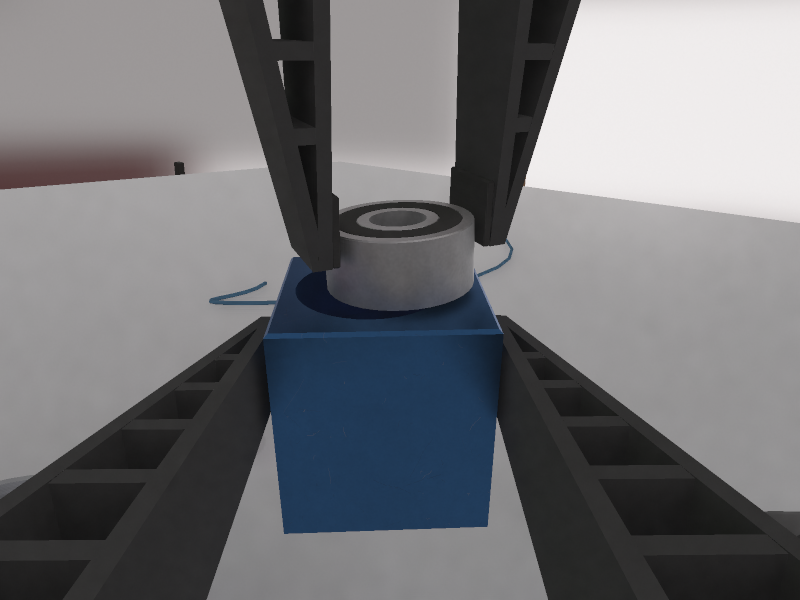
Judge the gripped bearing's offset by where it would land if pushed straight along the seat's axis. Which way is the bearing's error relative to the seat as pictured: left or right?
Right
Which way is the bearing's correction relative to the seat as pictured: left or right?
Left
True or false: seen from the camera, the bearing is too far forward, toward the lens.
False
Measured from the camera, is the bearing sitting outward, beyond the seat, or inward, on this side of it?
Outward
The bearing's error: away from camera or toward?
Away from the camera.
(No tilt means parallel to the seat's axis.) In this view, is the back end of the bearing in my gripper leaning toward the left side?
Yes
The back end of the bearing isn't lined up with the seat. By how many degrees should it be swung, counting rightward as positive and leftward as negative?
+2°
